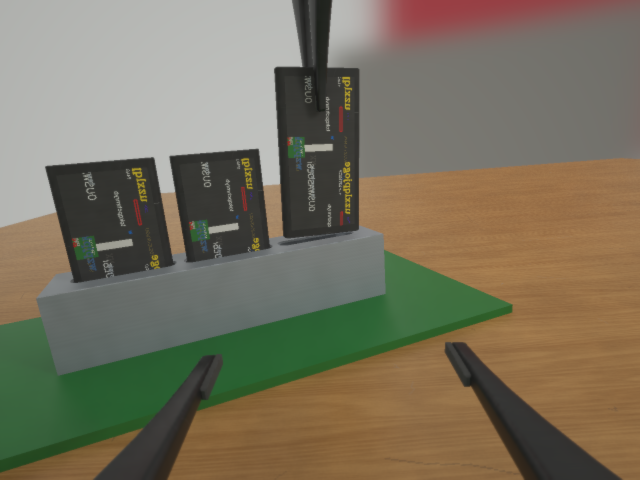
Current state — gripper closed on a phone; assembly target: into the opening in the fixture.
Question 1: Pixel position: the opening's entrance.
[316, 237]

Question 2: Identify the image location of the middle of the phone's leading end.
[321, 232]

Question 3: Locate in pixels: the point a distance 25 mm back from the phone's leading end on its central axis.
[320, 194]

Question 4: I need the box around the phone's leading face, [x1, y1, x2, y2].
[283, 228, 357, 238]

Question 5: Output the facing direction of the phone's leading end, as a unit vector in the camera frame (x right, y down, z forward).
[0.02, 0.96, 0.28]

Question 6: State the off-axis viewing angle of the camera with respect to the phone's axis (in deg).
75

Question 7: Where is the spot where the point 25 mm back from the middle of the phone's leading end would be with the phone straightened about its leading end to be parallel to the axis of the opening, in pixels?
[318, 194]

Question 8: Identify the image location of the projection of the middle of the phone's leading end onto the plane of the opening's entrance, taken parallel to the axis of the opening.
[322, 240]

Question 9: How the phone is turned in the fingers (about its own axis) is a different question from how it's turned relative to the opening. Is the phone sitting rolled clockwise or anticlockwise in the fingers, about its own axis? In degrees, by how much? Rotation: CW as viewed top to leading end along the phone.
0°

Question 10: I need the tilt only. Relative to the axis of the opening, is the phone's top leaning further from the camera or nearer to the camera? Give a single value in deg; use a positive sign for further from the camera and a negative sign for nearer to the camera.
-2

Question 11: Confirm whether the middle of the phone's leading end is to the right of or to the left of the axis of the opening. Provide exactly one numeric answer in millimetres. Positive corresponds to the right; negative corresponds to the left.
3.5

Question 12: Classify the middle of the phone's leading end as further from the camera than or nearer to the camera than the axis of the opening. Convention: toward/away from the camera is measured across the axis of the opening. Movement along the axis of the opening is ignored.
Nearer

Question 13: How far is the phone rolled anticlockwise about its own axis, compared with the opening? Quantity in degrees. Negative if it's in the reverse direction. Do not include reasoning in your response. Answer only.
-4

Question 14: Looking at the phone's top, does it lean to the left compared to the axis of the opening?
No

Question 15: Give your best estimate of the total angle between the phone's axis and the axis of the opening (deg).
3
